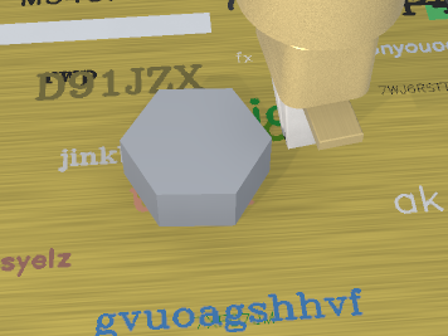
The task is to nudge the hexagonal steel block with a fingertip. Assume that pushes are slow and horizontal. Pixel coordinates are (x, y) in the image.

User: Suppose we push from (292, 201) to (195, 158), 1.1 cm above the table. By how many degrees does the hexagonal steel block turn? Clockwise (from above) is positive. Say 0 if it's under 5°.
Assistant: 0
